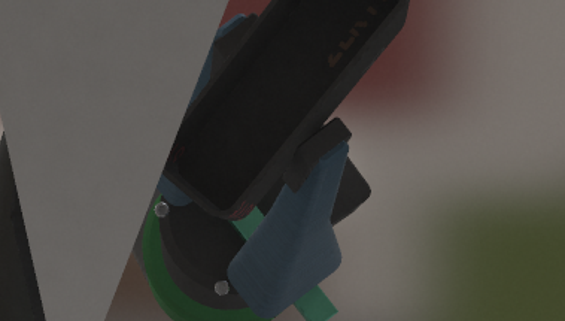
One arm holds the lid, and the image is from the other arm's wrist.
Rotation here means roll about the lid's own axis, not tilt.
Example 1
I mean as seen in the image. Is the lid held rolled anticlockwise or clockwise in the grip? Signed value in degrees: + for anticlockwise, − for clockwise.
12
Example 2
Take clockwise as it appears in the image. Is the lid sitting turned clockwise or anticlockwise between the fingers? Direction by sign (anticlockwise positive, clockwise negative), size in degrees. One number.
12
